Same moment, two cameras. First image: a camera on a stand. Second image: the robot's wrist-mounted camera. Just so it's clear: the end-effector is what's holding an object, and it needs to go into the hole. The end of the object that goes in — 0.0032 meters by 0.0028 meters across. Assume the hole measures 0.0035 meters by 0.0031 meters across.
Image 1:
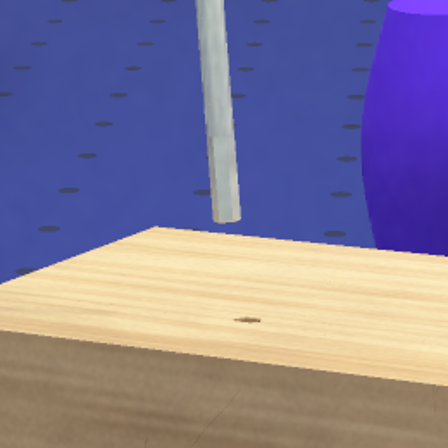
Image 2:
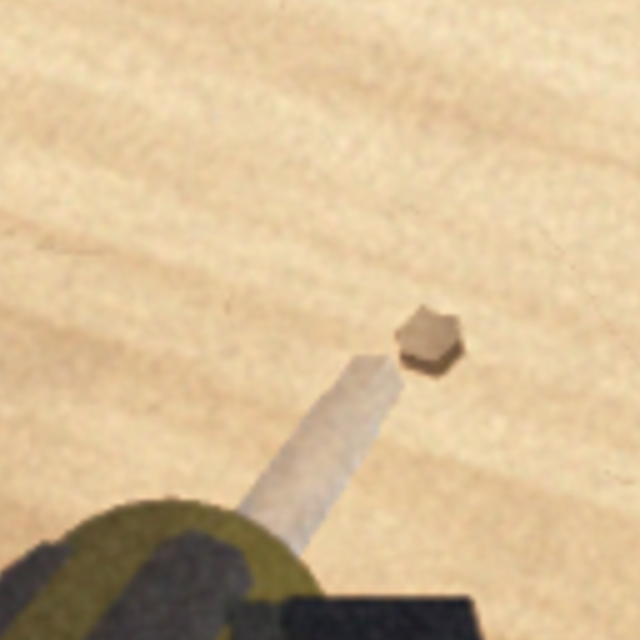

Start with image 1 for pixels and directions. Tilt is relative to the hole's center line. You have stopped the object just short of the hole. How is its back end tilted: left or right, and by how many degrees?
Left, 8°
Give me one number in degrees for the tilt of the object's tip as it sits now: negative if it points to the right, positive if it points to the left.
-8°
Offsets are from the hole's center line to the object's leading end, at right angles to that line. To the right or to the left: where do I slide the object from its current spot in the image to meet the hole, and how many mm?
To the right, 3.0 mm
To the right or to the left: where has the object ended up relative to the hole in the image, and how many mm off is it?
To the left, 3.0 mm
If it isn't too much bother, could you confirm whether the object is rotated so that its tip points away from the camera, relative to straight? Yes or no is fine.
No
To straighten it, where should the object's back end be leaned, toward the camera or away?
It should be leaned toward the camera.
